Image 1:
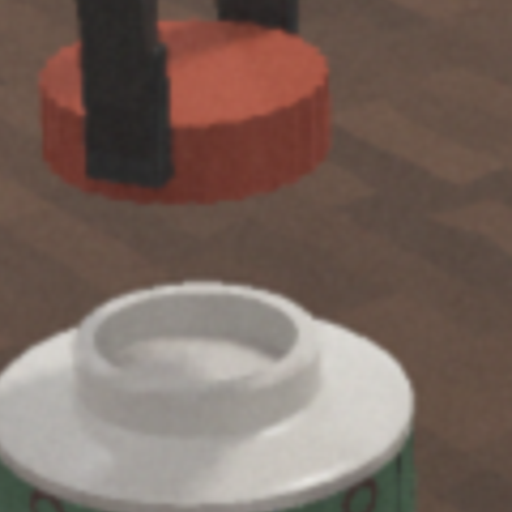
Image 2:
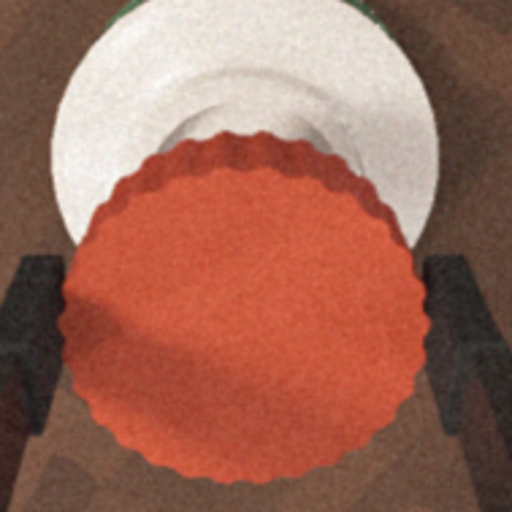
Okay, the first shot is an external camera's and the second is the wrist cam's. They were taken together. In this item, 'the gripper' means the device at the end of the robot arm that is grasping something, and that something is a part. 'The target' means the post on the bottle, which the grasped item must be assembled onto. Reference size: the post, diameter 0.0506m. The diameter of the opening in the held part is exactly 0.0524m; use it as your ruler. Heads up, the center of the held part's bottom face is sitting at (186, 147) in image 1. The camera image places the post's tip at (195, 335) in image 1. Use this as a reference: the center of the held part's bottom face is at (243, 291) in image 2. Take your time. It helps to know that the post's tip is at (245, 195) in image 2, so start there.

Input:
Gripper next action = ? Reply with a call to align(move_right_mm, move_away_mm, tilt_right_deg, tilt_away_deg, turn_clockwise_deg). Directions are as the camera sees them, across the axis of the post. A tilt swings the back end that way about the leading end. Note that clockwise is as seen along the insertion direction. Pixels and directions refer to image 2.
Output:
align(0.1, -0.1, 0, 0, 0)
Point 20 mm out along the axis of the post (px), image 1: (191, 243)
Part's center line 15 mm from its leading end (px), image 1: (183, 76)
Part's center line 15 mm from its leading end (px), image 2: (243, 338)
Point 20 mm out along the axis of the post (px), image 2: (244, 237)
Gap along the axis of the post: 40.7 mm
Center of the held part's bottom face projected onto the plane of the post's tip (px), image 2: (244, 196)
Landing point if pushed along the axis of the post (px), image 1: (195, 335)
